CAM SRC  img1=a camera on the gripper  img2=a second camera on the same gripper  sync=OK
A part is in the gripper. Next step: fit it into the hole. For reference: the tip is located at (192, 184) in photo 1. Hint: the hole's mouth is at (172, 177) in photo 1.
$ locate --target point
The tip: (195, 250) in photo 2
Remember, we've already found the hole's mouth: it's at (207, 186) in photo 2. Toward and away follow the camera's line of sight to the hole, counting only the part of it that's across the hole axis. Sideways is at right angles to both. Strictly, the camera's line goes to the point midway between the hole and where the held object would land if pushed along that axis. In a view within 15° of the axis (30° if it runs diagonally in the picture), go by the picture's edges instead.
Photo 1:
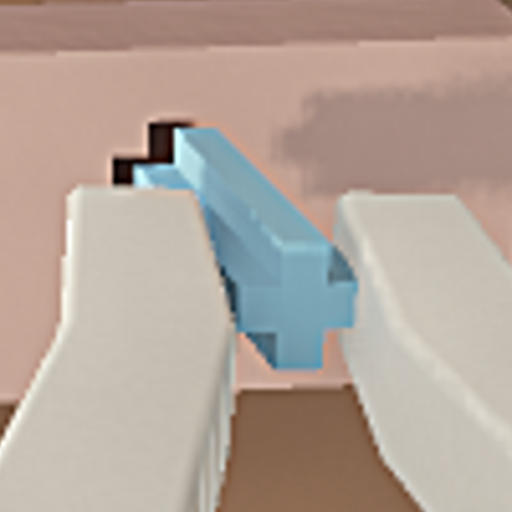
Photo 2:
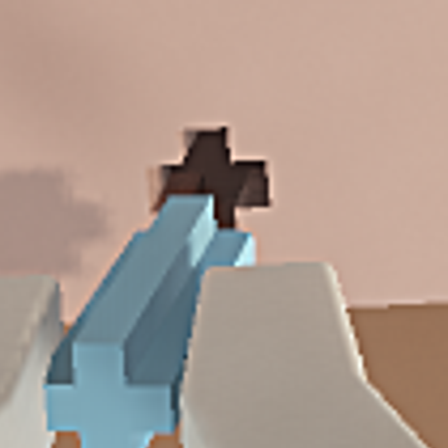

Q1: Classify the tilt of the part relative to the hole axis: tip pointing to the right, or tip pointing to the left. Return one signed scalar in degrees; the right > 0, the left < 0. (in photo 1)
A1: -6
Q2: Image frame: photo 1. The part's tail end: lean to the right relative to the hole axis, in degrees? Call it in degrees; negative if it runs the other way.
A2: 6
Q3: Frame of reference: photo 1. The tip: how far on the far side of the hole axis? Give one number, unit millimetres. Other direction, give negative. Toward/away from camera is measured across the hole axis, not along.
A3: -2.4
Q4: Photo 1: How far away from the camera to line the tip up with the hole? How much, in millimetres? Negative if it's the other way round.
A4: 2.4
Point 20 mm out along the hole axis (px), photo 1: (220, 275)
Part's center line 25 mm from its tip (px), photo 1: (292, 296)
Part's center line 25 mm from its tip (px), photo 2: (111, 394)
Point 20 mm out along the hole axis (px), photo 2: (170, 269)
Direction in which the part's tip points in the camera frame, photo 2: [0.10, -0.26, 0.96]
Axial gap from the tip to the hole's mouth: 8.3 mm
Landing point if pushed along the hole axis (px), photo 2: (209, 217)
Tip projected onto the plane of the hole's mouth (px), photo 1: (173, 147)
